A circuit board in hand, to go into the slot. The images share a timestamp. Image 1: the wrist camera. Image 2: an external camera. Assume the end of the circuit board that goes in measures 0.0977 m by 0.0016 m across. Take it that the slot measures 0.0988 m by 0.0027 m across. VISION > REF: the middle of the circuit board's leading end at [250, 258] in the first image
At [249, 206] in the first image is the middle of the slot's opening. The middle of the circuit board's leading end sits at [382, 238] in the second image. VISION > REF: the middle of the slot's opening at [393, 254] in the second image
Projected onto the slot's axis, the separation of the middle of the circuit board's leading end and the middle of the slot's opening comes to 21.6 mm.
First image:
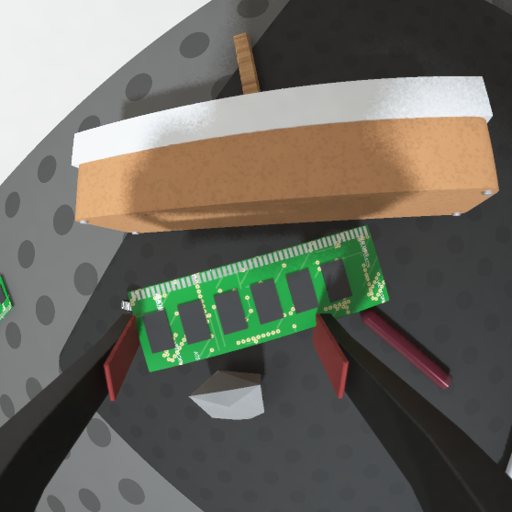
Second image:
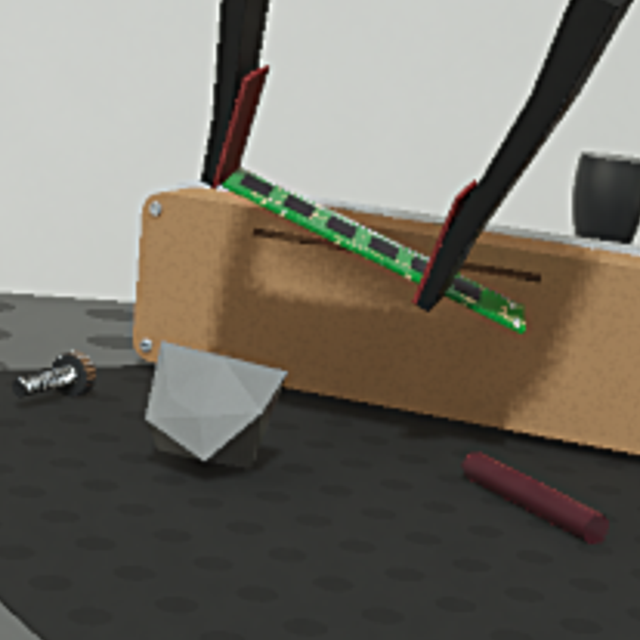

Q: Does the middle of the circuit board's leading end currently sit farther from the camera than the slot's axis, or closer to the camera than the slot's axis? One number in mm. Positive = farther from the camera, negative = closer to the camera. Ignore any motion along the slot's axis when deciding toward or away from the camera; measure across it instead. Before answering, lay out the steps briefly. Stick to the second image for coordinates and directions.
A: The second image: leading end at [382, 238], slot at [393, 254]
The first image: leading end at [250, 258], slot at [249, 206]
Let g be the gap along the axis, d the offset away from the second image's camera, and s the offset downward in the second image
s ≈ -5.9 mm
In the second image it looks 1.6 mm out along the axis: 0.33 g + 0.95 d + 0.02 s = 1.6
In the first image it looks 19.5 mm out along the axis: 0.98 g + 0.14 d + 0.15 s = 19.5
Solving: g = 21.6 mm, d = -5.7 mm
=> -5.7
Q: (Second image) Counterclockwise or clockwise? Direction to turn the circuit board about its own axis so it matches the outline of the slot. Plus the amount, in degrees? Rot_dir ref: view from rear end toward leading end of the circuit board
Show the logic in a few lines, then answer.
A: Across its leading end, its midline runs from [247, 171] to [515, 304]
Matched to the slot, that would run from [234, 221] to [530, 255]
So it's rolled about 20° clockwise
=> counterclockwise, 20 degrees
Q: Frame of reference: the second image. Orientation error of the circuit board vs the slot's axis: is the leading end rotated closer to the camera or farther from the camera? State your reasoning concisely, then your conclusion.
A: Leading end at [382, 238]
30 mm back along its center line: [375, 258]
If it were straight, that would be at [350, 248]
The difference has a component of 19.5 px closer to the camera
At about 3.21 px/mm, that's 19.5 / 3.21 = 6.1 mm
Its rear end leans asin(6.1 / 30) = 12° that way, so its leading end points farther from the camera
=> farther
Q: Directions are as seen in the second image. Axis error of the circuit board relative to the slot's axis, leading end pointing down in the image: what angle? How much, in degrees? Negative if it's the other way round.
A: -10
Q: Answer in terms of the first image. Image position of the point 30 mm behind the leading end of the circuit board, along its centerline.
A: [272, 334]
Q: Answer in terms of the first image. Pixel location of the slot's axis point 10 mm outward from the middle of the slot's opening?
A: [249, 230]
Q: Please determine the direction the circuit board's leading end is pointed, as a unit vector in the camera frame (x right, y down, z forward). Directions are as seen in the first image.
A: [-0.27, -0.95, 0.13]
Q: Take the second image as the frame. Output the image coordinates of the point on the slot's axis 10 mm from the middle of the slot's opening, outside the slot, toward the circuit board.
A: [383, 258]
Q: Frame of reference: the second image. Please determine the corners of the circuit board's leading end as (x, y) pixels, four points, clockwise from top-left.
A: [248, 169], [516, 301], [514, 306], [246, 174]
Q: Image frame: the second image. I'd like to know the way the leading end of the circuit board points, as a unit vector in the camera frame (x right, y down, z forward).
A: [0.07, -0.34, 0.94]
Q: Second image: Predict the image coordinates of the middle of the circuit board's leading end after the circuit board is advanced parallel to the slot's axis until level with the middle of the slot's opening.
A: [403, 231]
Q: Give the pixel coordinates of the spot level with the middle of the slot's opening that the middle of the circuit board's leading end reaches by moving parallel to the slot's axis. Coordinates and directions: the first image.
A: [249, 201]
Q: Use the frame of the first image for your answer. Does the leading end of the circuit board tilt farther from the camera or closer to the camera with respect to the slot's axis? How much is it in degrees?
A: farther, 1 degree
